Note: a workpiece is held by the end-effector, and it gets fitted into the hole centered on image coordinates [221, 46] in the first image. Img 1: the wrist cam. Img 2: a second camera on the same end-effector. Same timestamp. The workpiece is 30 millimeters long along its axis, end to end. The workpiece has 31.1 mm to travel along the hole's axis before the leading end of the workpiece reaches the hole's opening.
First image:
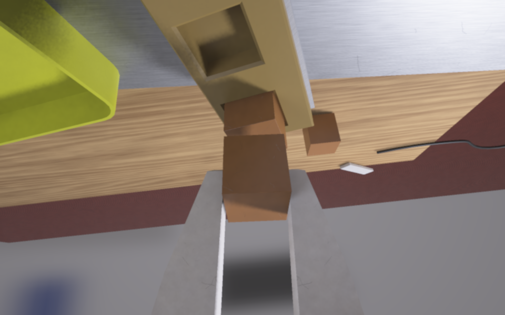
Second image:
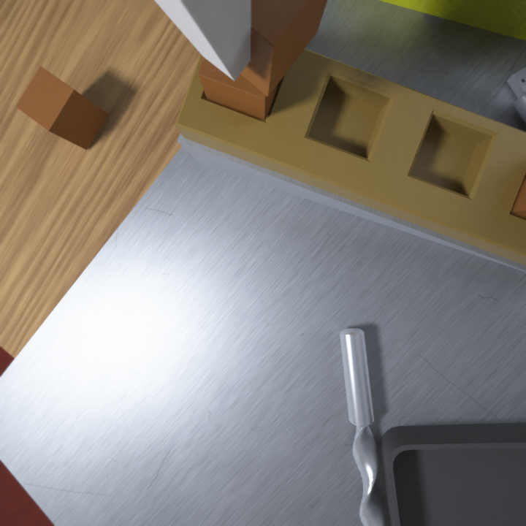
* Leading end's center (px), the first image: (254, 152)
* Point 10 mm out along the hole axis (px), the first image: (220, 61)
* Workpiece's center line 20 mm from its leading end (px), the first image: (256, 187)
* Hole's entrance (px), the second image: (349, 116)
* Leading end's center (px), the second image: (261, 38)
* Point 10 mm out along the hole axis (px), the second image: (356, 106)
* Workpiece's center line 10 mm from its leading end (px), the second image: (261, 19)
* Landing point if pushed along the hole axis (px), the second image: (261, 84)
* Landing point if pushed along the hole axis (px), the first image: (252, 106)

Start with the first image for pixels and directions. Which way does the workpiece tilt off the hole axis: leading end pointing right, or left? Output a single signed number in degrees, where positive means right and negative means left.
0

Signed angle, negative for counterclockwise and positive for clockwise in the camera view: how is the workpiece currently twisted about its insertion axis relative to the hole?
18°

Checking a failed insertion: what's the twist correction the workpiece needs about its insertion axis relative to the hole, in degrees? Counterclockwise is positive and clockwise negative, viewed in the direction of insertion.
18°

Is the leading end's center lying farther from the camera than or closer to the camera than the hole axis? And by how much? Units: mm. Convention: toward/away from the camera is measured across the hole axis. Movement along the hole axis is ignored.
38.5 mm farther

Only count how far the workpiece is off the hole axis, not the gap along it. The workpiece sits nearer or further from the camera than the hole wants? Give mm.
Further, 38.5 mm.

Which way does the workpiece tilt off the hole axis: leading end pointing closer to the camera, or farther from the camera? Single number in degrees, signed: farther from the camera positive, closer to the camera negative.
3

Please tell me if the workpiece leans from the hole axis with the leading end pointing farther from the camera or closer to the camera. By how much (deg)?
3° farther

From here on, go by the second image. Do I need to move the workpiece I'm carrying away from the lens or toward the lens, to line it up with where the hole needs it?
I need to move it toward the lens.

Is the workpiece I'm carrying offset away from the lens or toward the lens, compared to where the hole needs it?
It's offset away from the lens.
